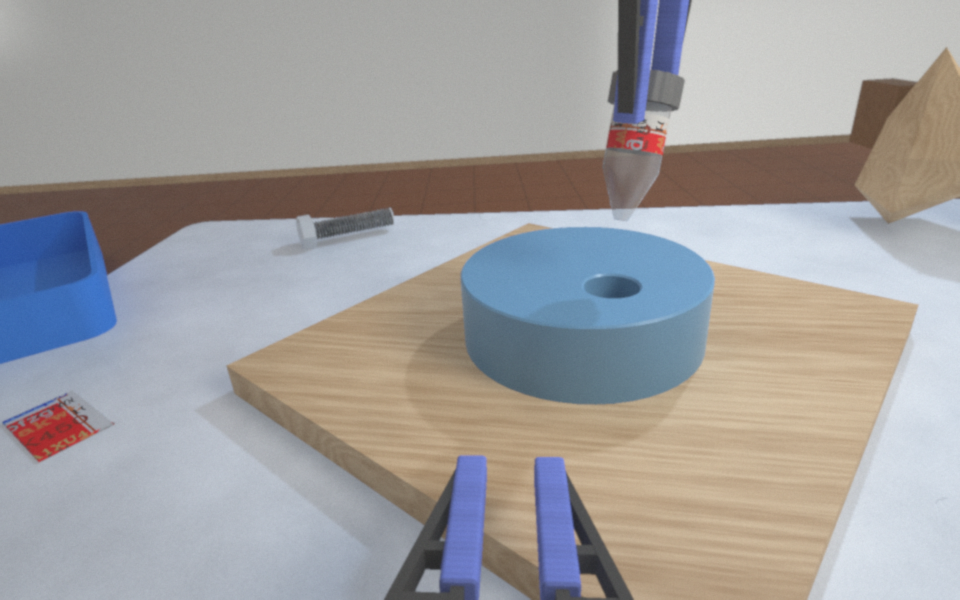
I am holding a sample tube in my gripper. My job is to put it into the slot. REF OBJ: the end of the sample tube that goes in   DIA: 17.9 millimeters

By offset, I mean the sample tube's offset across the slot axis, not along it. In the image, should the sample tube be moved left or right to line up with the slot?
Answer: Left

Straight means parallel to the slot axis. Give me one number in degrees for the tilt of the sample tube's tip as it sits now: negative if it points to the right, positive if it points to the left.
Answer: +8°

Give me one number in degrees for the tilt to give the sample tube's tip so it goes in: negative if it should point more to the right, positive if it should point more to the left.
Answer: -8°

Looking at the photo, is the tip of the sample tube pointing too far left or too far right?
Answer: It's pointing too far left.

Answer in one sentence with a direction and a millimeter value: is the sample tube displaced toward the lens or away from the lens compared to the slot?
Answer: It is displaced 5.9 mm away from the lens.

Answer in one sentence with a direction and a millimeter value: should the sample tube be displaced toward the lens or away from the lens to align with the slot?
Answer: It should be displaced 5.9 mm toward the lens.

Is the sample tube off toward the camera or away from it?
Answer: away

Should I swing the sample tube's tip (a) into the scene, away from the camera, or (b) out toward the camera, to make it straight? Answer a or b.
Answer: a

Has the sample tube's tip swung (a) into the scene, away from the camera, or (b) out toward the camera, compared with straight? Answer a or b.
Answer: b
